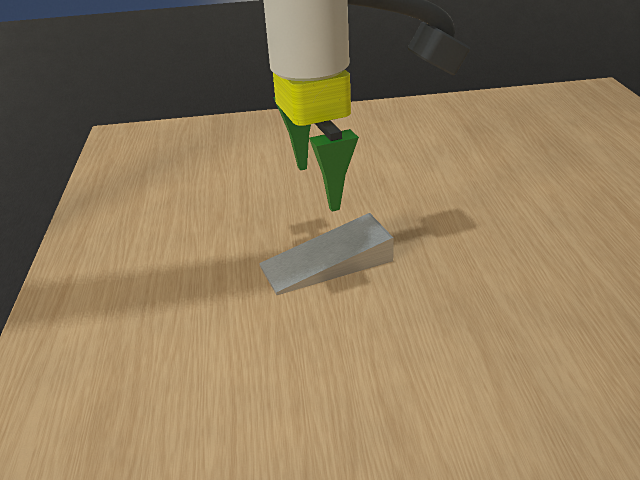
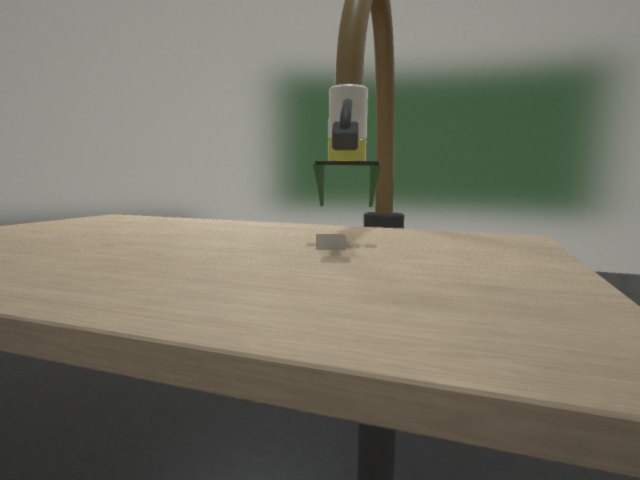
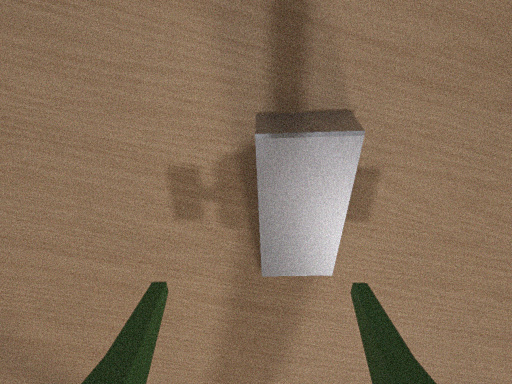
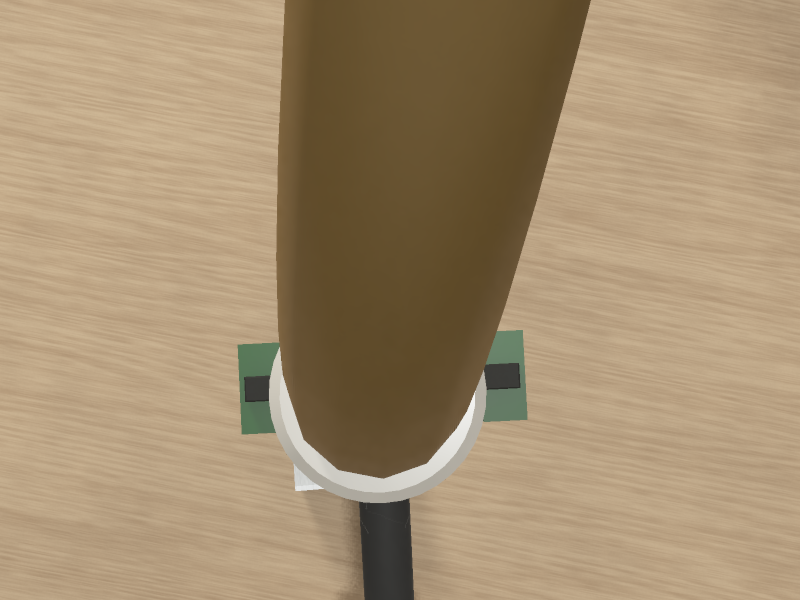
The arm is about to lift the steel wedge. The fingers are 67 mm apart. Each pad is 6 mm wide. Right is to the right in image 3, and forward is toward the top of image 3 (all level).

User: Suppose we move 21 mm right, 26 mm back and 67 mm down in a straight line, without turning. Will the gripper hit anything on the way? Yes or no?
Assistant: Yes
